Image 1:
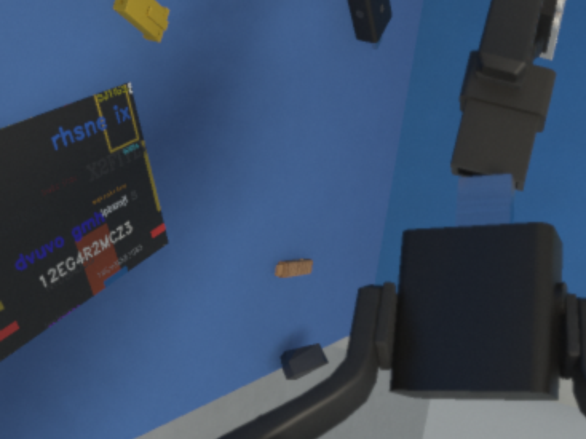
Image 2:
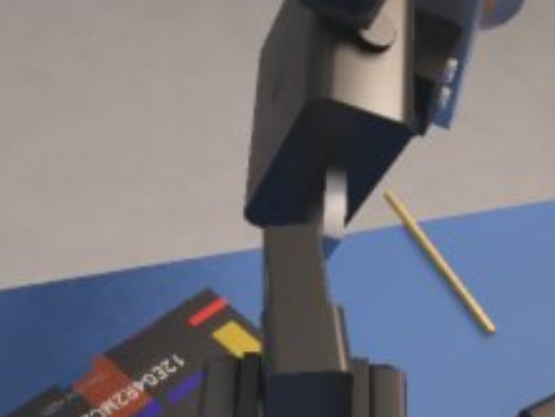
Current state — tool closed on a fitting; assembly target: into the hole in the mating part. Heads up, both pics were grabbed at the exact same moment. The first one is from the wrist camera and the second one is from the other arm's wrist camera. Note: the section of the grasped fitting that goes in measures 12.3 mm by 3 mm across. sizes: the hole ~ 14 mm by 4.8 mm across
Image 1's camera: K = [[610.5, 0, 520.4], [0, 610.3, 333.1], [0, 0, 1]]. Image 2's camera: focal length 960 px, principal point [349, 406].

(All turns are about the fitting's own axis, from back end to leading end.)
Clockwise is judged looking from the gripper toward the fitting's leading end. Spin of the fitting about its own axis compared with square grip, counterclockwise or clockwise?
counterclockwise

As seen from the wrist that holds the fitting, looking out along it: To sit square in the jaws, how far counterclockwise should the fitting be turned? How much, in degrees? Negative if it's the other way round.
-19

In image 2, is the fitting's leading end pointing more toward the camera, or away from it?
toward

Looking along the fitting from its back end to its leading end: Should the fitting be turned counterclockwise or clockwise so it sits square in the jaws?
clockwise

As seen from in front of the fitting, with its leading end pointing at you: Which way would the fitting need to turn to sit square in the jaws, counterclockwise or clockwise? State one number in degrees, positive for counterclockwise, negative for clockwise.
+19
